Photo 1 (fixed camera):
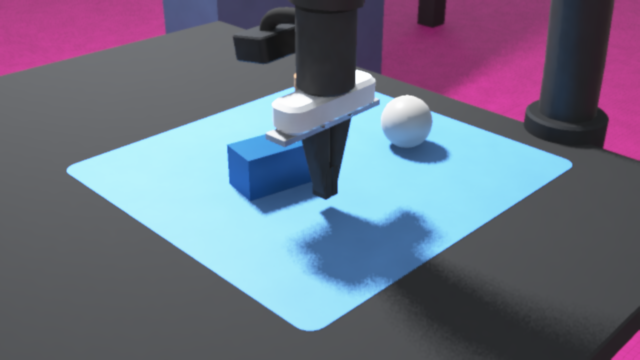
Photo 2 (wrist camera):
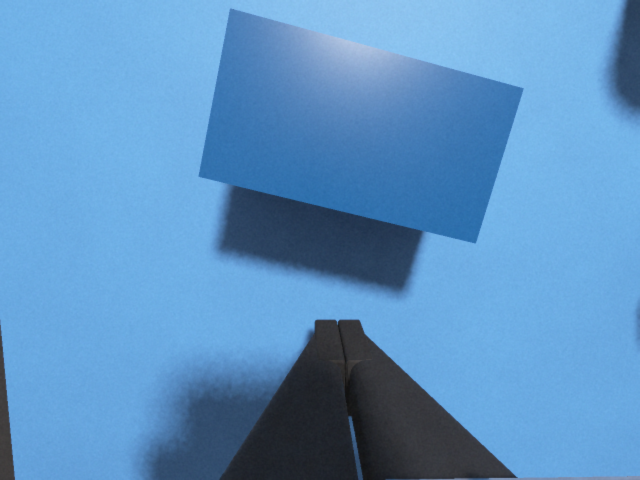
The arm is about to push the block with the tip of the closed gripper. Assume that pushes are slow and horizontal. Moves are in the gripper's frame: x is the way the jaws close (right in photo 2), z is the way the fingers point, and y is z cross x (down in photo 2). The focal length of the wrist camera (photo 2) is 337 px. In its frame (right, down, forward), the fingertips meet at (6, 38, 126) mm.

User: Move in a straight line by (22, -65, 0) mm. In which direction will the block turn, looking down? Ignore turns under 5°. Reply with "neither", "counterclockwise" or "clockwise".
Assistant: counterclockwise

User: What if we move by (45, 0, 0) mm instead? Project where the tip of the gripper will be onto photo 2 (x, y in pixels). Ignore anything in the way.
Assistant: (456, 340)

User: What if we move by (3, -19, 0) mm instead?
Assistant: (346, 292)

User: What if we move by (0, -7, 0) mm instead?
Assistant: (337, 323)

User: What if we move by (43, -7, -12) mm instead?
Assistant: (467, 335)

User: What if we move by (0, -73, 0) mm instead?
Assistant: (340, 139)
